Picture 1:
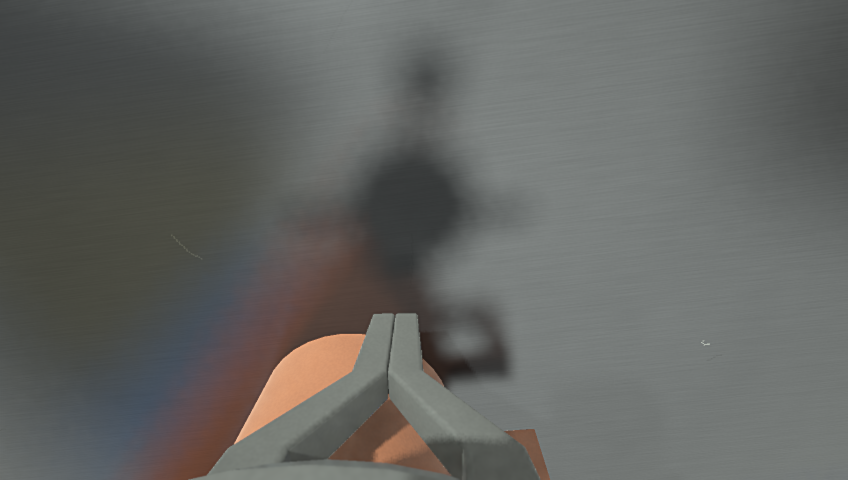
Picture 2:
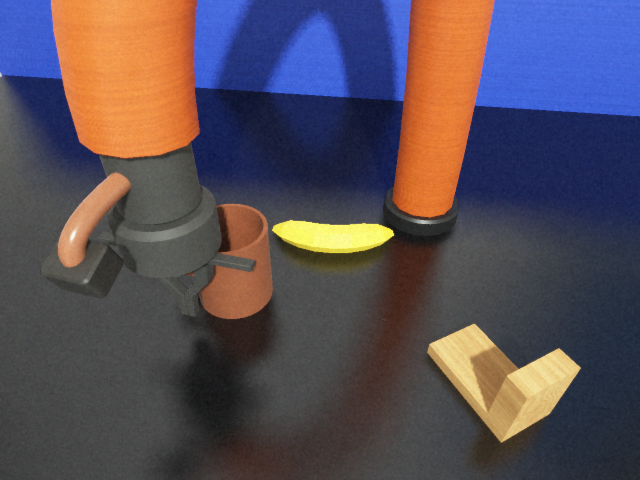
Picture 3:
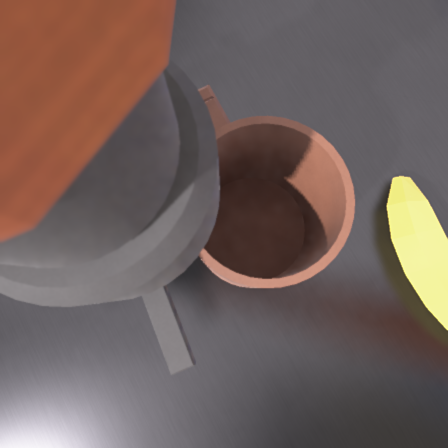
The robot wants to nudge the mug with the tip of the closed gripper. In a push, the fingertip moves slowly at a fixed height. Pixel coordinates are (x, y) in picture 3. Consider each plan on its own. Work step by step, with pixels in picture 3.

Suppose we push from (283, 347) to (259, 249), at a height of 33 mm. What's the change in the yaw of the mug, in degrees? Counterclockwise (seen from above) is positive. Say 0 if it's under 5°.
Center of mass: (250, 209)
Looking along the push, its line passes 1 mm left of the center of mass.
That leaves almost no lever to turn it.
Answer: 0

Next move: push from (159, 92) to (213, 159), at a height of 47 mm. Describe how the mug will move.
Center of mass: (250, 209)
Looking along the push, its line passes 1 mm right of the center of mass.
That leaves almost no lever to turn it.
Answer: It slides along with almost no turn.

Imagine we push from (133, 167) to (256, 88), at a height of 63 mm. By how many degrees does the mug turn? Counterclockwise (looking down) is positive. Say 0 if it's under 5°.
Center of mass: (250, 209)
Looking along the push, its line passes 43 mm left of the center of mass.
Pushing on the left turns it clockwise.
Answer: -36

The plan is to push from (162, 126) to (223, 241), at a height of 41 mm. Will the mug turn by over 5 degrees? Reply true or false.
Center of mass: (250, 209)
Looking along the push, its line passes 21 mm right of the center of mass.
Pushing on the right turns it counterclockwise.
Answer: true

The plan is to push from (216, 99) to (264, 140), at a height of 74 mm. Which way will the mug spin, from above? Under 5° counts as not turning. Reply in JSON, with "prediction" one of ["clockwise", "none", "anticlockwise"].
Center of mass: (250, 209)
Looking along the push, its line passes 19 mm left of the center of mass.
Pushing on the left turns it clockwise.
Answer: {"prediction": "clockwise"}

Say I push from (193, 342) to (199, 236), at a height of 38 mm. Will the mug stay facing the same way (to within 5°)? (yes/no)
Center of mass: (250, 209)
Looking along the push, its line passes 27 mm left of the center of mass.
Pushing on the left turns it clockwise.
Answer: no
